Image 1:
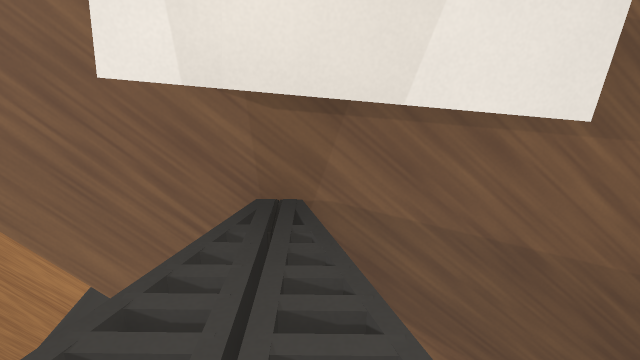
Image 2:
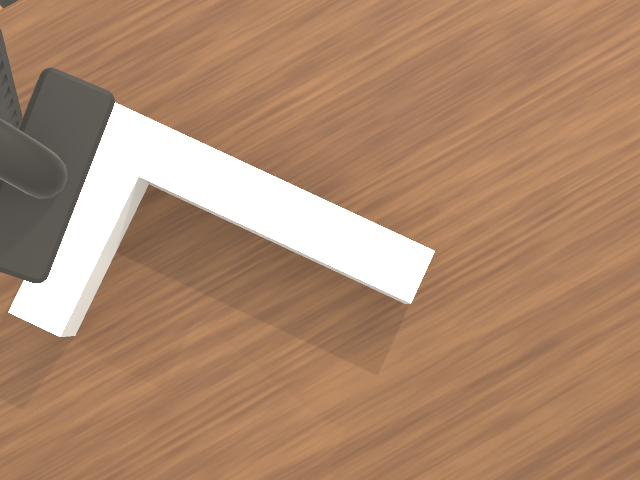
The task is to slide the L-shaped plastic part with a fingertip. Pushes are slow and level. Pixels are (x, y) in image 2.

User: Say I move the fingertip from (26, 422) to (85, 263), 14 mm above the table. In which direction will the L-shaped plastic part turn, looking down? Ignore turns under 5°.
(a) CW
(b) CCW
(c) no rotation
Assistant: a
